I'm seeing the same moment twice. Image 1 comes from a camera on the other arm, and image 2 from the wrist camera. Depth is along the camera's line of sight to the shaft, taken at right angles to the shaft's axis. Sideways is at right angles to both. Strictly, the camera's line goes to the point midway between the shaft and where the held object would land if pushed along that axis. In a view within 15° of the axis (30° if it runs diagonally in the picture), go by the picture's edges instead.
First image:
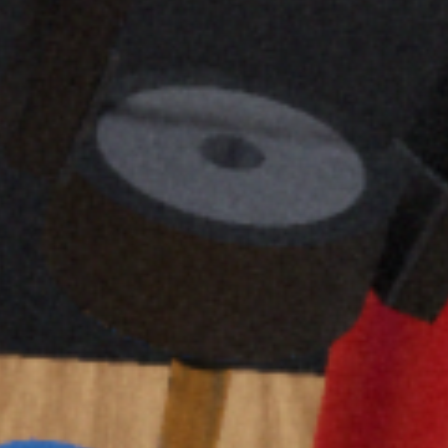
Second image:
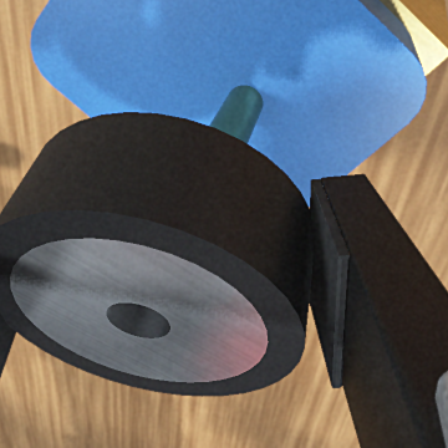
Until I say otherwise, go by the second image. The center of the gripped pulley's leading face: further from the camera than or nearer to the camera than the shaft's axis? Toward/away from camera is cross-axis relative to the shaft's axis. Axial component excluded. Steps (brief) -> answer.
The second image: leading end at [173, 219], shaft at [210, 169]
The first image: leading end at [201, 269], shaft at [202, 361]
Let g be the gap along the axis, d the offset away from the second image's camera, and s the offset to the right in the second image
s ≈ -1.3 mm
In the second image it looks 8.2 mm out along the axis: 0.52 g + 0.86 d + 0.01 s = 8.2
In the first image it looks 10.4 mm out along the axis: 0.95 g - 0.29 d - 0.07 s = 10.4
Solving: g = 11.6 mm, d = 2.5 mm
=> Further

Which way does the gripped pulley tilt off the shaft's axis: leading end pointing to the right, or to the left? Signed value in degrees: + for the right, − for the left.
-8

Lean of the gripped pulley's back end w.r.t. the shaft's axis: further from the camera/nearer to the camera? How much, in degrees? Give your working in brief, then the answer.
Leading end at [173, 219]
10 mm back along its center line: [151, 282]
If it were straight, that would be at [148, 265]
The difference has a component of 16.6 px further from the camera
At about 6.33 px/mm, that's 16.6 / 6.33 = 2.6 mm
Its back end leans asin(2.6 / 10) = 15° that way, so its leading end points nearer to the camera
=> 15° further
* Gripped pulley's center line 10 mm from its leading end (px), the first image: [220, 193]
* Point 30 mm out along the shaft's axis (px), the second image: [141, 304]
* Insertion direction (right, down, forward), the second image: [0.17, -0.43, 0.89]
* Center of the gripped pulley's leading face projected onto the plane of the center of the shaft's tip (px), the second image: [196, 178]
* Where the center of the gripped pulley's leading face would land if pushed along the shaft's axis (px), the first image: [185, 364]

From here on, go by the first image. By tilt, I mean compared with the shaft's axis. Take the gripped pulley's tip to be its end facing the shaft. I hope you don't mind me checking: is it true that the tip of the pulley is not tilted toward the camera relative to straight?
Yes

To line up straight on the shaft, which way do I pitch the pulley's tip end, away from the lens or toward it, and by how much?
Toward the lens, 17°
